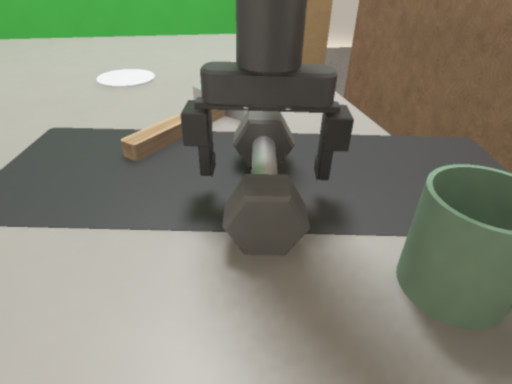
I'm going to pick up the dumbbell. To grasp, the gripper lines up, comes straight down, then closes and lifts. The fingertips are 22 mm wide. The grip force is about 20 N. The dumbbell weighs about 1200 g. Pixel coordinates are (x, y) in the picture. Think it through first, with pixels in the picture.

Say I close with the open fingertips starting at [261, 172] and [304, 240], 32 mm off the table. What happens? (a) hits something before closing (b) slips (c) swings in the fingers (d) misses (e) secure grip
Way in: a finger hits the dumbbell at [265, 164].
Answer: a
